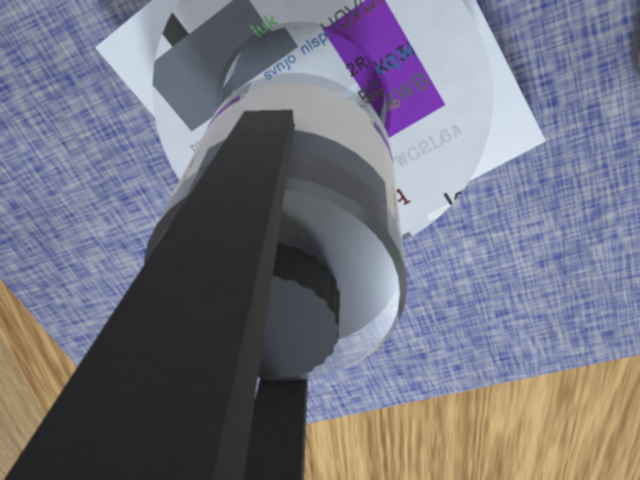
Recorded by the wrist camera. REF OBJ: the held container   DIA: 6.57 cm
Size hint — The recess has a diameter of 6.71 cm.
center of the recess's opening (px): (302,113)
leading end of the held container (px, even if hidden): (297,163)
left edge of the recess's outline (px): (221,91)
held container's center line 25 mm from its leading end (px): (291,200)
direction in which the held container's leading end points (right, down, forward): [0.05, -0.58, 0.81]
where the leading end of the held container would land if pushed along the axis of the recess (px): (307,122)

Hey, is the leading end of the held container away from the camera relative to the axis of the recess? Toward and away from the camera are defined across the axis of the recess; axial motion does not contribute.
yes

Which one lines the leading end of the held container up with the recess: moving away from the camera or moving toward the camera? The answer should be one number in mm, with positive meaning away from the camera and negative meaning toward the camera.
-3

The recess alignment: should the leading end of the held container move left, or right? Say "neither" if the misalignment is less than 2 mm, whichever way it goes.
left

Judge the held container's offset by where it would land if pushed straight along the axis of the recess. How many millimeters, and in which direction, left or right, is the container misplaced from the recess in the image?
3 mm, right

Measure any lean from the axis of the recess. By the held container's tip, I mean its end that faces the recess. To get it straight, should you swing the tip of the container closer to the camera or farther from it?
farther

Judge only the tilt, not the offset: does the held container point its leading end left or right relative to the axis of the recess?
left

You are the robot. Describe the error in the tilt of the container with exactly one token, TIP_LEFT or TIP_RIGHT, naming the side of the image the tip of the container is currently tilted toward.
TIP_LEFT
